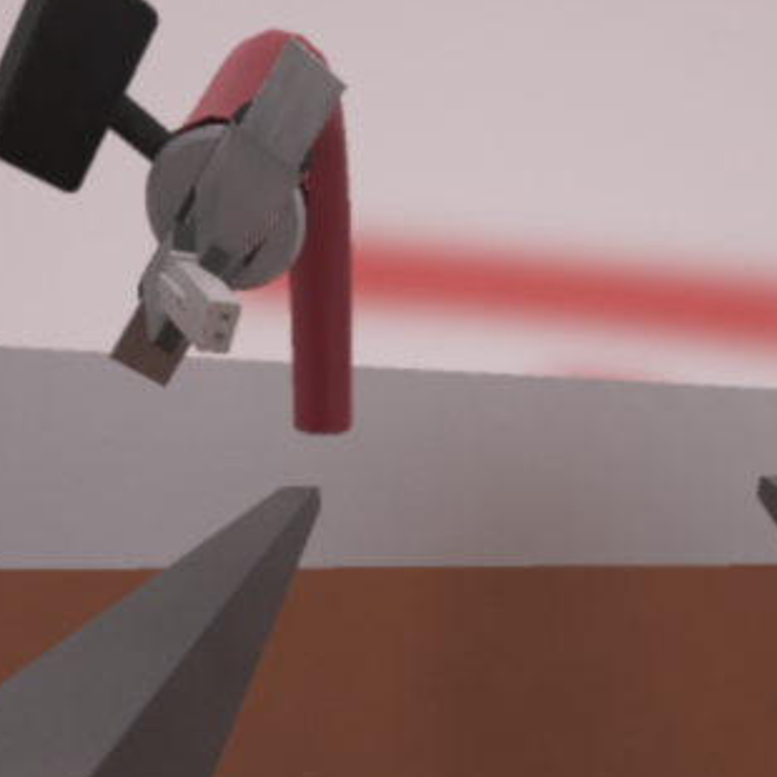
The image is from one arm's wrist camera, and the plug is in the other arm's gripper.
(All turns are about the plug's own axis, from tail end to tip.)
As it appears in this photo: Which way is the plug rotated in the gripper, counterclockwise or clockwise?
counterclockwise
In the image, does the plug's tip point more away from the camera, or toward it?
toward
